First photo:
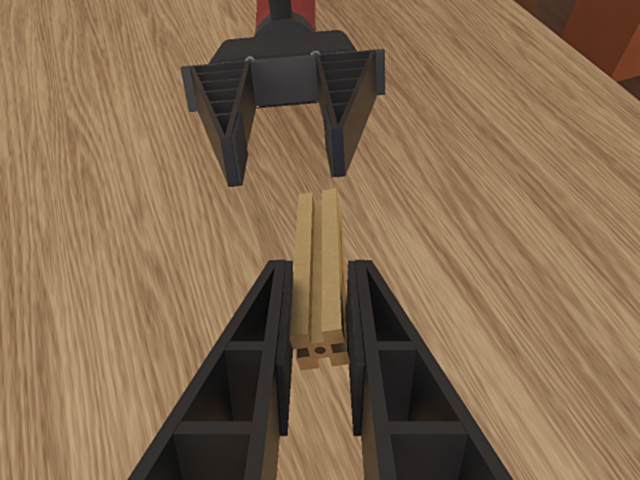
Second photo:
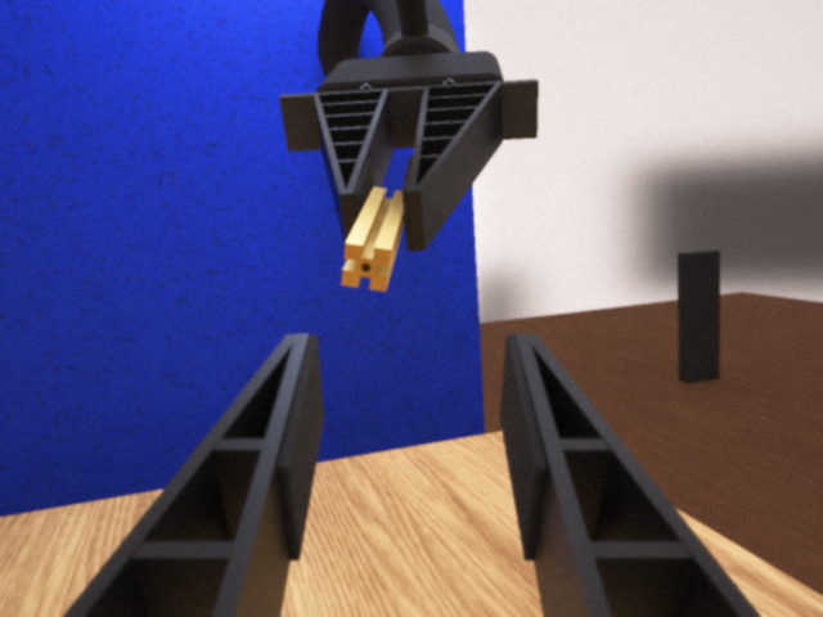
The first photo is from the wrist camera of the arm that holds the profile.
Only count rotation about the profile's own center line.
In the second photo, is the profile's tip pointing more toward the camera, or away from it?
toward
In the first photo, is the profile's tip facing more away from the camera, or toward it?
away
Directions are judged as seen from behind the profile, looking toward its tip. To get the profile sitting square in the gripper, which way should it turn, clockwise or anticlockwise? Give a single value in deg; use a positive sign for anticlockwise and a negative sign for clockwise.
-12
